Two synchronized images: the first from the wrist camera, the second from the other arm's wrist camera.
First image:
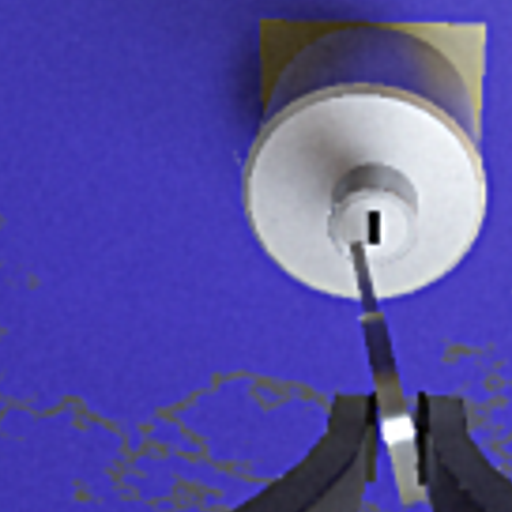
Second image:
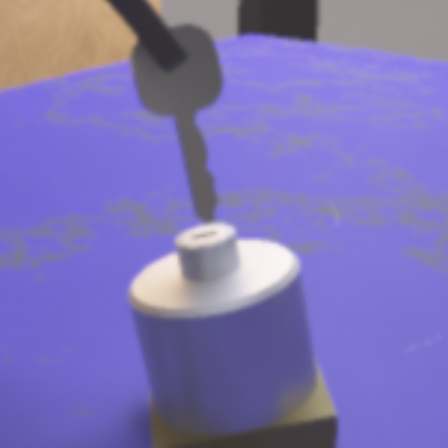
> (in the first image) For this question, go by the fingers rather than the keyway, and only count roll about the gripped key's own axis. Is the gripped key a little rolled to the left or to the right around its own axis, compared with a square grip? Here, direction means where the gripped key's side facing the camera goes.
Left

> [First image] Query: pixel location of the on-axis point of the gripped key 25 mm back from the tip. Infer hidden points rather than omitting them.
(375, 327)

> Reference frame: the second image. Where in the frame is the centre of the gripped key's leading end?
(210, 223)

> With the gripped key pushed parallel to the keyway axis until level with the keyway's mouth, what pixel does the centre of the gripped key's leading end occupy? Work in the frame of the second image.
(213, 236)

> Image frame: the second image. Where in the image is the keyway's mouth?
(204, 235)

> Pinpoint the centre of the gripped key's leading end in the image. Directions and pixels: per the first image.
(357, 249)

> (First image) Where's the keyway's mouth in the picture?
(373, 228)

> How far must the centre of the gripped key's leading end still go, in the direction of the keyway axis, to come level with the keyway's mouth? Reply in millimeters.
4.2 mm

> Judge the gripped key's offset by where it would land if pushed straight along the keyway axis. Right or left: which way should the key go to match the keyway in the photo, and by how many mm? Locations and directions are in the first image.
Right, 2.7 mm

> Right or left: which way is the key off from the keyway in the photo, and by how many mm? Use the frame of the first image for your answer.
Left, 2.7 mm

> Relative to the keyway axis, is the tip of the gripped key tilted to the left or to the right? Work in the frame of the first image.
Left

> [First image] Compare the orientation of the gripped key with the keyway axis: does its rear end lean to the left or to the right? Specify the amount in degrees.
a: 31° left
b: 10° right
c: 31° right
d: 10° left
b

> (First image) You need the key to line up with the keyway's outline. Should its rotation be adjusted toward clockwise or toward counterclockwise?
It should be adjusted toward clockwise.

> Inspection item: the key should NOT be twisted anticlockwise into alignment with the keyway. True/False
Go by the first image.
True

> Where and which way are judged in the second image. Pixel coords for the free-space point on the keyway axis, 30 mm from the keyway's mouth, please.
(181, 136)

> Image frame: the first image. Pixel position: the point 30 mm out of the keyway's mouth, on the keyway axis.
(365, 318)

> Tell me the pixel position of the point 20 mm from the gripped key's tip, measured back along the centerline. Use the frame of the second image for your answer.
(195, 154)

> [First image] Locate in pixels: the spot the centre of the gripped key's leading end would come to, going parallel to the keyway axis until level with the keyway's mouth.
(358, 238)

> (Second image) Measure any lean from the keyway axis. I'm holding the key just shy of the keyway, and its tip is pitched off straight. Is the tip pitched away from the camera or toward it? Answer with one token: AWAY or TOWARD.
TOWARD

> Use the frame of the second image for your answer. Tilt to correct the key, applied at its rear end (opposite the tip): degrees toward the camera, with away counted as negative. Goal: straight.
10°
